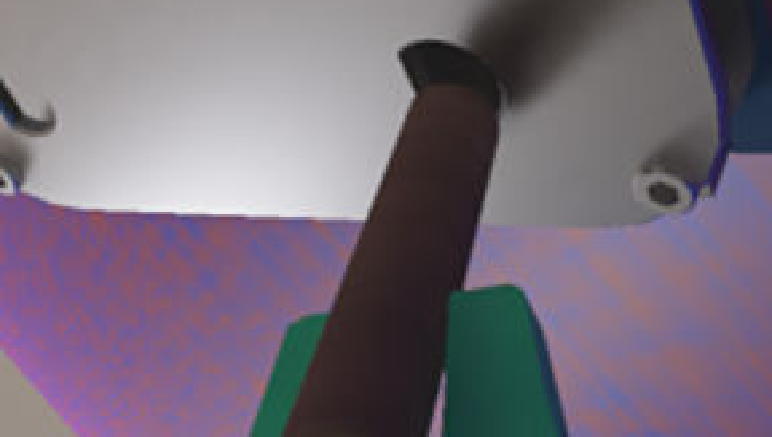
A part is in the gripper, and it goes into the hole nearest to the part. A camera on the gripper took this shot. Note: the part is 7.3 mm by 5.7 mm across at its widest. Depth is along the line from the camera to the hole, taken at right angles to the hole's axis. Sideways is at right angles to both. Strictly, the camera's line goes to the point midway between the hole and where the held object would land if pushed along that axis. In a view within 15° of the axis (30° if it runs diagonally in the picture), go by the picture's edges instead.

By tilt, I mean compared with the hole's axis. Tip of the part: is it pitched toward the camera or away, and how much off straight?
Away, 21°
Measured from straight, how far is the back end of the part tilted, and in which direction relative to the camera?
21°, toward the camera
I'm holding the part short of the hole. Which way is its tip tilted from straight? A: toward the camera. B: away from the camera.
B
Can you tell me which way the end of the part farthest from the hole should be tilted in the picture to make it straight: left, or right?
Left
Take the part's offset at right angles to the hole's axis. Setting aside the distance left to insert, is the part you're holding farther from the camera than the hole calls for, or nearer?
Farther
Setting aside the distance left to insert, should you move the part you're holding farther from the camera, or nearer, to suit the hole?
Nearer
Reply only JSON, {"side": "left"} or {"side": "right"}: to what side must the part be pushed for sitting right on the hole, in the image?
{"side": "left"}
